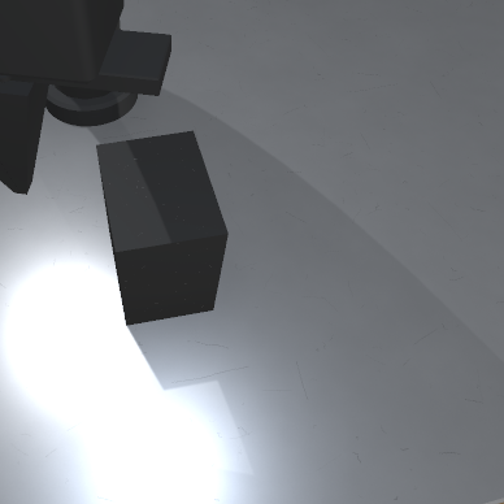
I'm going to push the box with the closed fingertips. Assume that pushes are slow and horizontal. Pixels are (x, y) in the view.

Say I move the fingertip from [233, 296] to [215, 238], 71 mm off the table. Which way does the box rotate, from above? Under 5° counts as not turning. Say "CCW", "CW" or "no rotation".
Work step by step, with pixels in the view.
In the view, it goes mostly up.
The center of mass is at [158, 232]. Projected to the push's height, it's at [157, 206].
The push's line passes right of the center of mass.
Pushing up, right of the center of mass, turns it counterclockwise.
Answer: CCW
